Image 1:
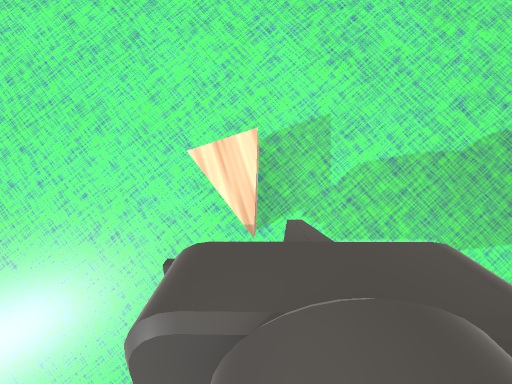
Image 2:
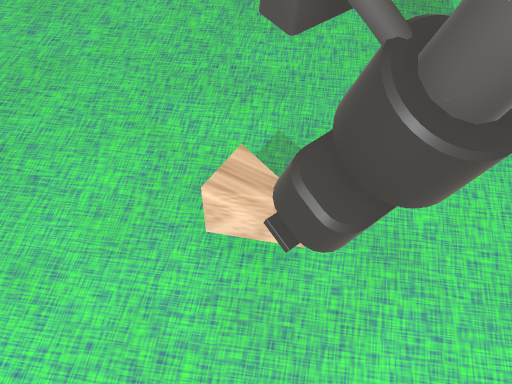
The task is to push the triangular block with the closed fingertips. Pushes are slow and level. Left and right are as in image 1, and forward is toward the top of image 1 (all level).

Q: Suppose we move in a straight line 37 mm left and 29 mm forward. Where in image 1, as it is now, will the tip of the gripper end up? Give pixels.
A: (240, 186)

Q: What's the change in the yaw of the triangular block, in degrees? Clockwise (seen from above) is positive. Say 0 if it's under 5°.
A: 34

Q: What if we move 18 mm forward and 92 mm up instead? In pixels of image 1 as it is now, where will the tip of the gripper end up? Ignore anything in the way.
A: (352, 183)

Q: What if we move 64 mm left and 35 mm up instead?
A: (183, 232)

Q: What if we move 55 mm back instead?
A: (295, 310)

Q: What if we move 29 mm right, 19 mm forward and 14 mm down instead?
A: (328, 200)

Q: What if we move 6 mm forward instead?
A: (293, 218)

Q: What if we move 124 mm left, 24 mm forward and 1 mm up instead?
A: (120, 193)
